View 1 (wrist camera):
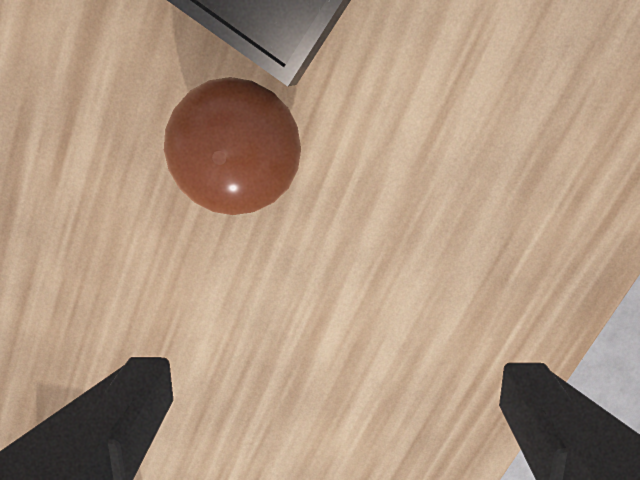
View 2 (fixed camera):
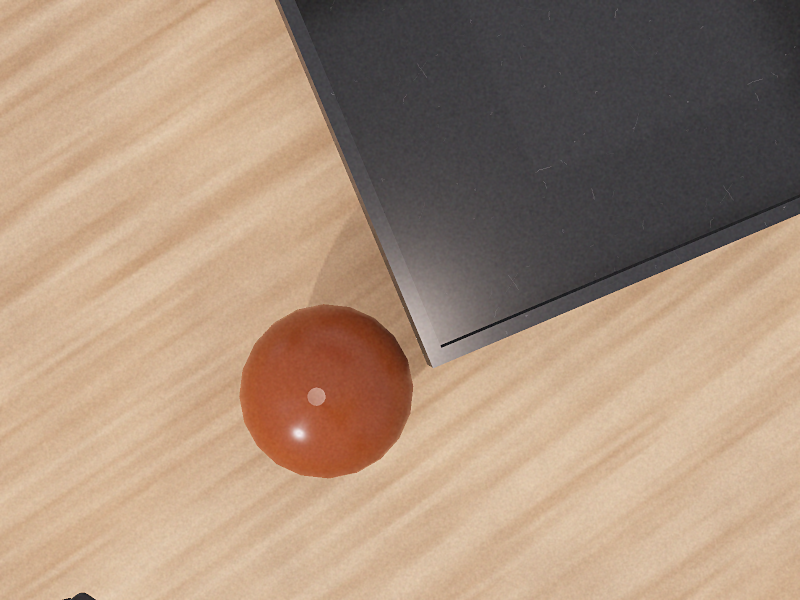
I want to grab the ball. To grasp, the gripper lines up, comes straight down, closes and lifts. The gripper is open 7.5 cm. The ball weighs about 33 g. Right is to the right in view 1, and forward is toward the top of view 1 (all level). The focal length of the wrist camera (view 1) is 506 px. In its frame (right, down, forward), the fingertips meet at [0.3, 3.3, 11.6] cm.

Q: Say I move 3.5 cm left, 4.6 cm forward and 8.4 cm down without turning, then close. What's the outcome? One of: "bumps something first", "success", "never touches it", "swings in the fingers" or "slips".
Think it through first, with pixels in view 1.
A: Open fingertips: [136, 138] and [343, 138]
Their height above the table: 1.9 cm
Way in: clear.
The fingers overlap it by 2.8 cm from their tips.
Width at the pads: 4.7 cm
Once gripped, the pads press on it head-on.
Weight: about 33 g
Center of mass: [234, 147], 0.3 cm horizontally from the middle of where it's gripped
The pads can hold that.
Answer: success

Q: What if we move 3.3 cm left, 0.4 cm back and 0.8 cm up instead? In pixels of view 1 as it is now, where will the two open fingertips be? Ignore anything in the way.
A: [14, 416] and [357, 423]

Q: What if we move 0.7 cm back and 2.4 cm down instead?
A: [201, 351] and [470, 355]

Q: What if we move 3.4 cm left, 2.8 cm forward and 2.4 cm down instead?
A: [63, 231] and [350, 233]
